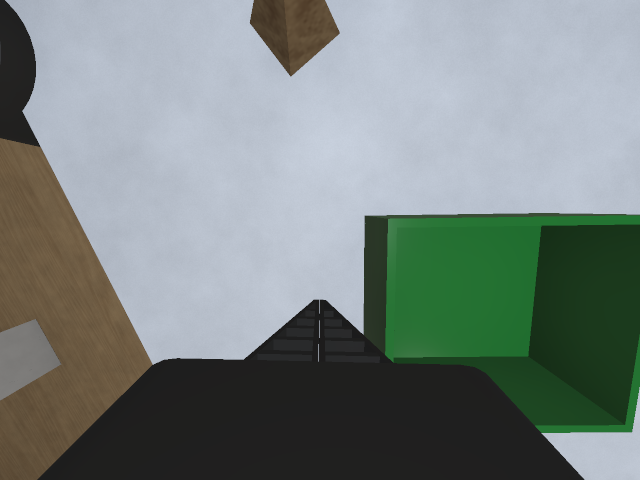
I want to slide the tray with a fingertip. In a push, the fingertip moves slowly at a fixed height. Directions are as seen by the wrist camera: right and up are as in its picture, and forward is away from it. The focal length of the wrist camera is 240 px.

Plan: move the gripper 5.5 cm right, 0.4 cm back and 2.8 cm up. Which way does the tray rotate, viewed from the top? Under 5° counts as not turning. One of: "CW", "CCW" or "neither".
CW

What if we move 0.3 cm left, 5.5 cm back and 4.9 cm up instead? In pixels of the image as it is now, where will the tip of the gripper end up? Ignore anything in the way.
[309, 217]

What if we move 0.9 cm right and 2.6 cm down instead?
[336, 358]

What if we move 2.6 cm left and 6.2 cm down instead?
[272, 422]

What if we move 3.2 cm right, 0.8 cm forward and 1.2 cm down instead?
[372, 329]
